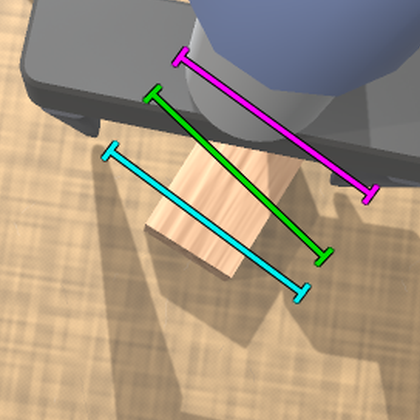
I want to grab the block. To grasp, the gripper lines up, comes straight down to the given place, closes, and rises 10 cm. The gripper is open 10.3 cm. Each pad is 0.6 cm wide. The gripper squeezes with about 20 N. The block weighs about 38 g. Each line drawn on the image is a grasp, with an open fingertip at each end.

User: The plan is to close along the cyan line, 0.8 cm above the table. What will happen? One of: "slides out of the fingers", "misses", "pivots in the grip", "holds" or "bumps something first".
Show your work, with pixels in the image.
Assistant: Open fingertips: (109, 150) and (302, 293)
Way in: clear.
The fingers overlap it by 1.6 cm from their tips.
Width at the pads: 4.2 cm
Once gripped, the pads press on it about 5° from head-on.
Weight: about 38 g
Center of mass: (224, 191), 1.5 cm horizontally from the middle of where it's gripped
The pads can hold that.
Answer: holds
